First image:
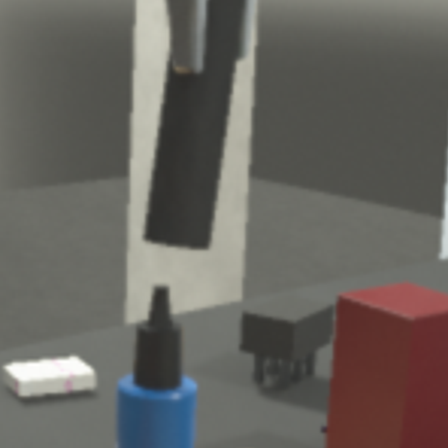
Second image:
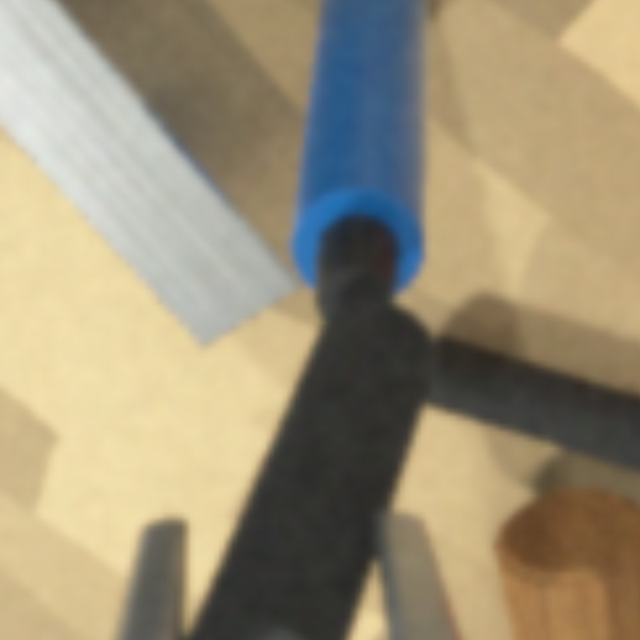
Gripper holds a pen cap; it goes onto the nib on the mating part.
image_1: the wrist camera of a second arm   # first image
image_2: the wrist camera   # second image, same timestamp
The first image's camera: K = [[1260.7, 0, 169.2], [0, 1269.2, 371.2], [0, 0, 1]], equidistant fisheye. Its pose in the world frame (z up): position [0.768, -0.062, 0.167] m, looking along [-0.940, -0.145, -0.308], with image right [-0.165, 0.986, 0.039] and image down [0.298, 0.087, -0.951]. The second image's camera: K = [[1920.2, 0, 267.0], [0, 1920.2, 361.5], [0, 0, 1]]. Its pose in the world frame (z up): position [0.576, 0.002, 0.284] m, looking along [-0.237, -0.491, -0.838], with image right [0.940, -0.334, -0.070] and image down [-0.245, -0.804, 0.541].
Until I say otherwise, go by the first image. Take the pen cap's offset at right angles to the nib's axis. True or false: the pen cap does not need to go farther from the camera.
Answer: False

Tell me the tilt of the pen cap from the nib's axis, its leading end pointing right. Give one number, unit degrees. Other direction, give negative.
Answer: -6

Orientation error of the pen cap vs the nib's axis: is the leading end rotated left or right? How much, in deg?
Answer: Left, 6°

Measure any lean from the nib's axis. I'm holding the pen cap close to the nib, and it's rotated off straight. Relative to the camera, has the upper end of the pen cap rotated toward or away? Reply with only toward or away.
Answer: away

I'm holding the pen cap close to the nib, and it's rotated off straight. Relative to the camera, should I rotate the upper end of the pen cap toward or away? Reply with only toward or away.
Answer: toward
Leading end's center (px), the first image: [176, 244]
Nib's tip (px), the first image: [161, 286]
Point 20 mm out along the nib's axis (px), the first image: [165, 182]
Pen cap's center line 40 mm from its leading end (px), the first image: [206, 31]
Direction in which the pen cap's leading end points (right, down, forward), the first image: [-0.14, 0.97, 0.17]
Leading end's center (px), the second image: [377, 351]
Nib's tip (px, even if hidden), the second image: [352, 339]
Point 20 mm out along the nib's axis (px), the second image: [346, 446]
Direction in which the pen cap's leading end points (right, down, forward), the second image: [0.24, -0.51, 0.83]
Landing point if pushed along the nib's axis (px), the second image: [379, 305]
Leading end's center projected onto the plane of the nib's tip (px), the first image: [174, 292]

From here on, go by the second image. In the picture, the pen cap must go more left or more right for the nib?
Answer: More left

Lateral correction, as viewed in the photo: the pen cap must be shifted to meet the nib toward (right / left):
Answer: Left
